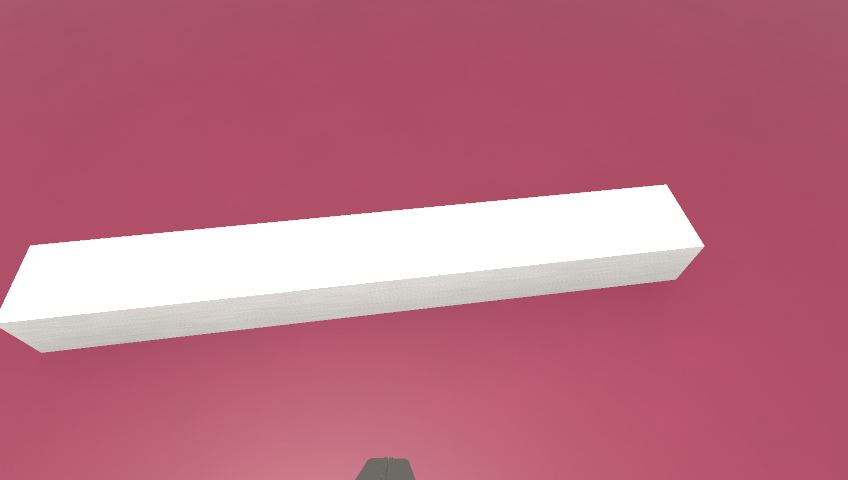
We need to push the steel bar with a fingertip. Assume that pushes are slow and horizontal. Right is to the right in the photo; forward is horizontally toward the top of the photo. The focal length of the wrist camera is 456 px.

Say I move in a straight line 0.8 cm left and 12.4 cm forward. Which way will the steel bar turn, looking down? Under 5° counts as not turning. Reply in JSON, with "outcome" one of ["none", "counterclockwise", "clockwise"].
{"outcome": "counterclockwise"}
